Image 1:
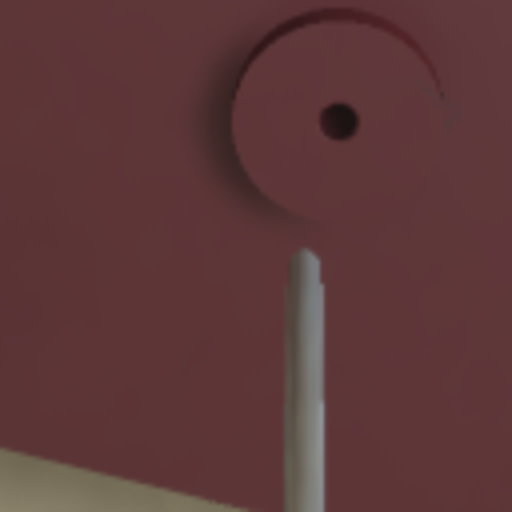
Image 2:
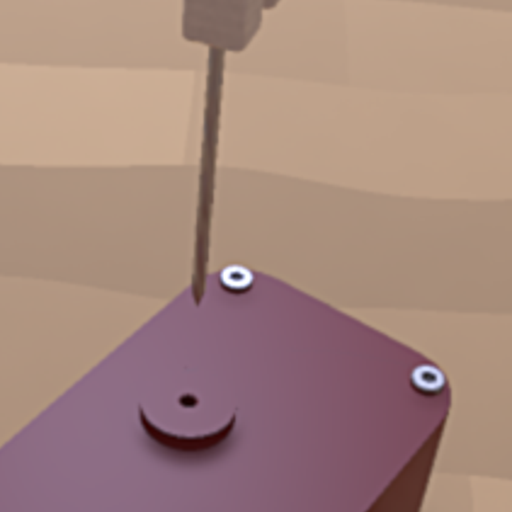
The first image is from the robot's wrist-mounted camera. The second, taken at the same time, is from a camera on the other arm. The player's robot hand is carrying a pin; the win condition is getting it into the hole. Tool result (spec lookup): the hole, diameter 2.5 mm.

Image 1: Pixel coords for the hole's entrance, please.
(338, 123)

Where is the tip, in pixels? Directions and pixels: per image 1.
(304, 249)

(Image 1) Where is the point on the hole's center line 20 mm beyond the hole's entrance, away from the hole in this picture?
(342, 233)

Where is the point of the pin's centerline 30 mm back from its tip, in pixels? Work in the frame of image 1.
(304, 487)

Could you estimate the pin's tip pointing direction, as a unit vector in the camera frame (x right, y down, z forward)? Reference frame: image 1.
[0.00, -0.26, 0.97]

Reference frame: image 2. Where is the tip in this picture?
(197, 306)

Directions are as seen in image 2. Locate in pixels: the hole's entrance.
(188, 400)

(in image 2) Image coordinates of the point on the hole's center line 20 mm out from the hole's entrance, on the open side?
(196, 296)

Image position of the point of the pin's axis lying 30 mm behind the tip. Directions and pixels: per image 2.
(212, 115)

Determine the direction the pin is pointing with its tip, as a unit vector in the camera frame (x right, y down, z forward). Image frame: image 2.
[-0.04, 0.67, 0.74]

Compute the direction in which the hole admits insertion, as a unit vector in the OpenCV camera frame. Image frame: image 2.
[-0.04, 0.67, 0.74]

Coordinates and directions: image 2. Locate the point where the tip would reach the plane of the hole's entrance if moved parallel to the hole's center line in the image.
(188, 412)

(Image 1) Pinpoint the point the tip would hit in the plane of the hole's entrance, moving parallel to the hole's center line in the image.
(304, 135)

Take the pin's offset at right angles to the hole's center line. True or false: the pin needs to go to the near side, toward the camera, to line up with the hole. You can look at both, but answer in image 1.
True

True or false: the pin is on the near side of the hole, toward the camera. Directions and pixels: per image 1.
False

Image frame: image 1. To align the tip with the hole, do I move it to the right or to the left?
Right

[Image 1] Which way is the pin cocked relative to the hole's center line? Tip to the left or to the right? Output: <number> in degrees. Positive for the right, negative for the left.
0

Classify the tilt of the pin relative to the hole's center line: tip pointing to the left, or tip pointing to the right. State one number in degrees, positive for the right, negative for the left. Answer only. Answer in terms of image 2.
0

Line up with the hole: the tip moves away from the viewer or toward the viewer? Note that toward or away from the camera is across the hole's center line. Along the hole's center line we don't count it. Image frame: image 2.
Away
